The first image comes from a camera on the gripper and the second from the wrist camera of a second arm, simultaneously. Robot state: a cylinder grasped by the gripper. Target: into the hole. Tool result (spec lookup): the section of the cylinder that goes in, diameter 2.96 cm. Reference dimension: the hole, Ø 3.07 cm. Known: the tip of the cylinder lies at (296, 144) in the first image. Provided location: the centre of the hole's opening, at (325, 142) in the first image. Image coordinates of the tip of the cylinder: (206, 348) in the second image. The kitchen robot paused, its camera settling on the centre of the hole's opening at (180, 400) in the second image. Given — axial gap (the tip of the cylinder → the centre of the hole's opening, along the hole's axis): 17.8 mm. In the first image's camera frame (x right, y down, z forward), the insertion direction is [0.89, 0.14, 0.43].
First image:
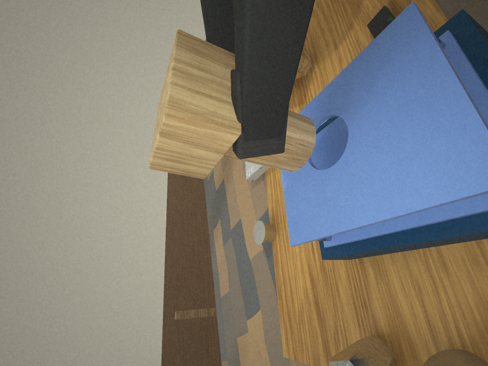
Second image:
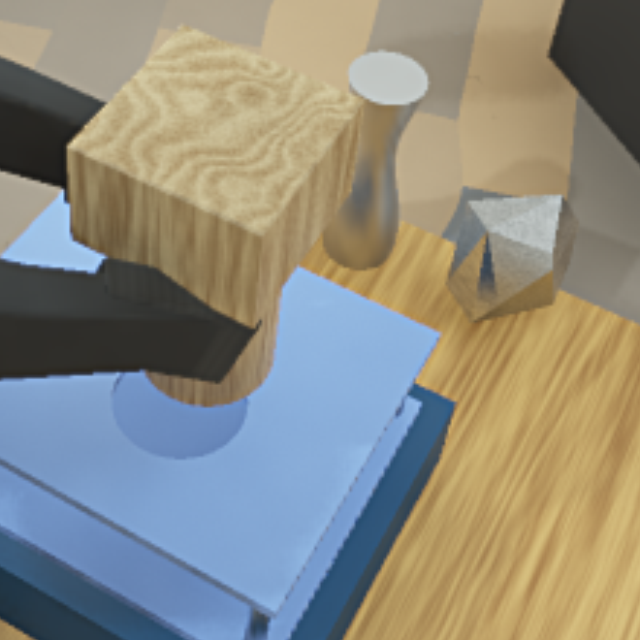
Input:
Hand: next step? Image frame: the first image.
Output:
Move the cylinder 5 mm toward the top of the picture and 1 mm to the near side. Then slide it straight in.
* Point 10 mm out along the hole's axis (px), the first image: (311, 138)
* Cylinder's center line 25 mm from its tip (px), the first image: (255, 132)
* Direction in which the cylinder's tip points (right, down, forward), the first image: [0.89, 0.17, 0.43]
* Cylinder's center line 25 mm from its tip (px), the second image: (211, 274)
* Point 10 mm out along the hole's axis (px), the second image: (181, 373)
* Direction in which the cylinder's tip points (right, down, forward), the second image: [-0.06, 0.73, 0.68]
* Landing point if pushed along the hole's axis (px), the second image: (202, 397)
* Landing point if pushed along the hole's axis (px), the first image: (321, 151)
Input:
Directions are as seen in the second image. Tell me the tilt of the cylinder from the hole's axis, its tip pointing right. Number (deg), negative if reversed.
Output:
1
